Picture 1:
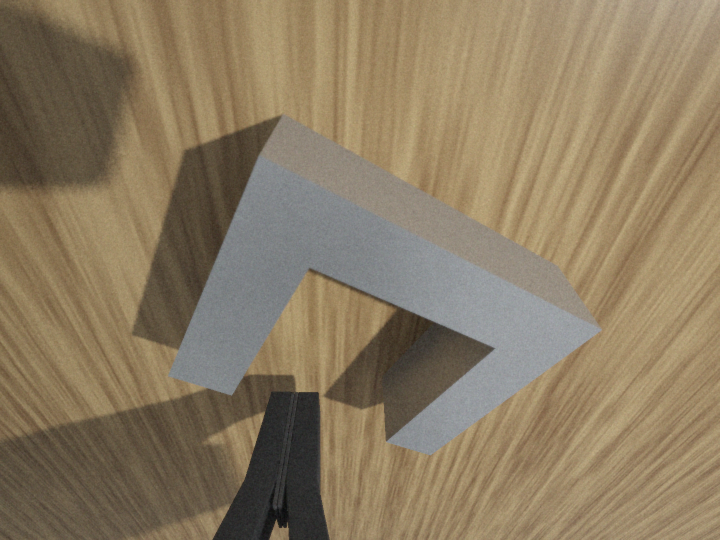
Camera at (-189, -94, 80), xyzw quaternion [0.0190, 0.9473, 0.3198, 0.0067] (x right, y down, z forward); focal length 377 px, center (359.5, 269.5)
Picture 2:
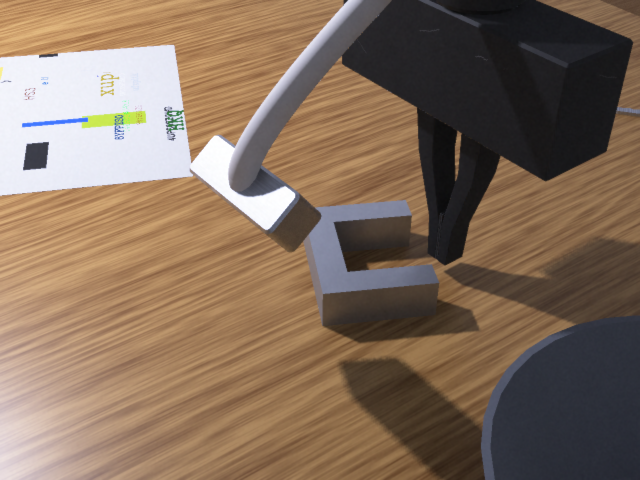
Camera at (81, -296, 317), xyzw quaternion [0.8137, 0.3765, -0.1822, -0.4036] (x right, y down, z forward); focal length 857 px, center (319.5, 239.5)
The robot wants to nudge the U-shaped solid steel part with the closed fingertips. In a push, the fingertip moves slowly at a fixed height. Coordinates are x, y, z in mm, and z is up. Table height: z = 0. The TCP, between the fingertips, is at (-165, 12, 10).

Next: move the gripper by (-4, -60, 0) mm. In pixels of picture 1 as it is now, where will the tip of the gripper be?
(275, 250)

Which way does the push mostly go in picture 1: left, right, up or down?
up

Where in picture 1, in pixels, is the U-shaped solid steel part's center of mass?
(384, 302)

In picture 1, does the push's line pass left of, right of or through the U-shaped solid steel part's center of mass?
Left of it

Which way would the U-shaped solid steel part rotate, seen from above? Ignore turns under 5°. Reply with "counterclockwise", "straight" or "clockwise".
clockwise

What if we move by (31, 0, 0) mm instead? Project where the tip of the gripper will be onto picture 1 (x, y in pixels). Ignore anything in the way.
(202, 407)

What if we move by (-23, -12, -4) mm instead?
(366, 368)
